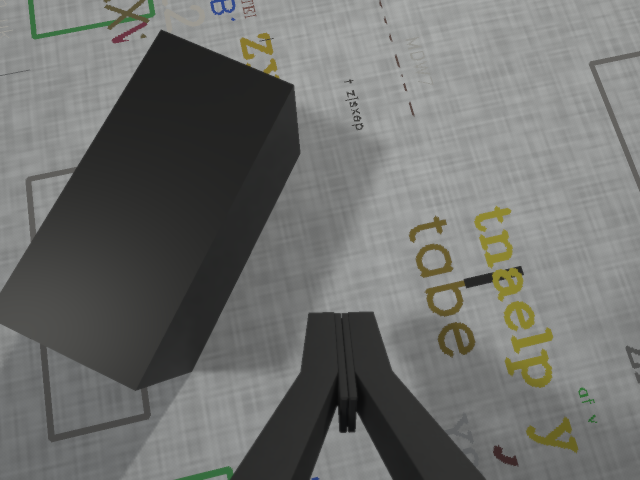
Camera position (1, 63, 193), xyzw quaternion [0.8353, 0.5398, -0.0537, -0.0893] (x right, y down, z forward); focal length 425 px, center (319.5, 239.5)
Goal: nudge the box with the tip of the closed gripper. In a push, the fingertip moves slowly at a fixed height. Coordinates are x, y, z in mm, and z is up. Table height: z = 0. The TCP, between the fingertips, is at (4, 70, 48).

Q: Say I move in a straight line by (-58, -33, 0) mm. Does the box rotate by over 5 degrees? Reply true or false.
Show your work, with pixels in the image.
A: The push goes from (340, 328) to (184, 214).
In the image, it goes mostly left.
The center of mass is at (178, 216). Projected to the push's height, it's at (160, 202).
The push's line passes through the center of mass.
Pushing left, through the center of mass, slides it with almost no turn.
Answer: false

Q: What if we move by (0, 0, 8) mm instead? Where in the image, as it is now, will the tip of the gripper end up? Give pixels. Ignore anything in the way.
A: (342, 328)

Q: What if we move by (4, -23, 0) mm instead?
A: (282, 367)
